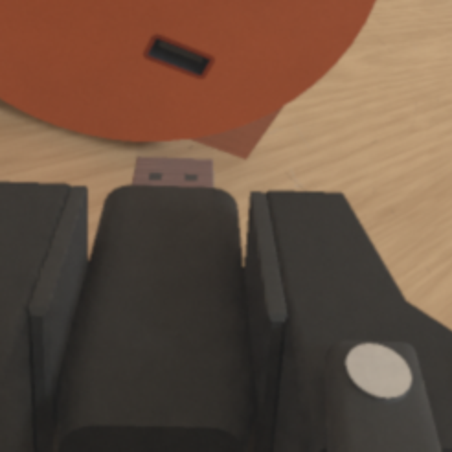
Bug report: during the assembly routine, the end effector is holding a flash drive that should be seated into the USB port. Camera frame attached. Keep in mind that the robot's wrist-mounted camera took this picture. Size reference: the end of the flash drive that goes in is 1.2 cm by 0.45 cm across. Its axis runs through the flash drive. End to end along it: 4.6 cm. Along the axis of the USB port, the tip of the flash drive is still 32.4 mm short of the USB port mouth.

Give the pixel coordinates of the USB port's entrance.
(179, 57)

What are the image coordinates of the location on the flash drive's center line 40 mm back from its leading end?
(156, 397)

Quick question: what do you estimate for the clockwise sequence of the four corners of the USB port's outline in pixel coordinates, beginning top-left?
(156, 37), (211, 59), (201, 76), (146, 55)

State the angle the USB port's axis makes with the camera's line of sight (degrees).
36 deg

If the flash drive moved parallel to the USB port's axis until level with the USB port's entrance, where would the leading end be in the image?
(182, 51)

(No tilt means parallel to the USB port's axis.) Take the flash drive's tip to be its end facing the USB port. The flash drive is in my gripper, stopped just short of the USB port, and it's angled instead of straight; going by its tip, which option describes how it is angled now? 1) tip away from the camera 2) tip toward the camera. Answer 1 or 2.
1

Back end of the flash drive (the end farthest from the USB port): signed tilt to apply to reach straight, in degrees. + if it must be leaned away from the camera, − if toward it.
14°

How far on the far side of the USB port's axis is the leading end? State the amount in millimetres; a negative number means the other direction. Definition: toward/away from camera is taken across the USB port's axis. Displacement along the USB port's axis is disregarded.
-1.5

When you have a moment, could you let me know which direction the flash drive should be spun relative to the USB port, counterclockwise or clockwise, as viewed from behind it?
Clockwise

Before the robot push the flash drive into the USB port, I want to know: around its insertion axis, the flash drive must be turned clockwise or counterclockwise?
Clockwise
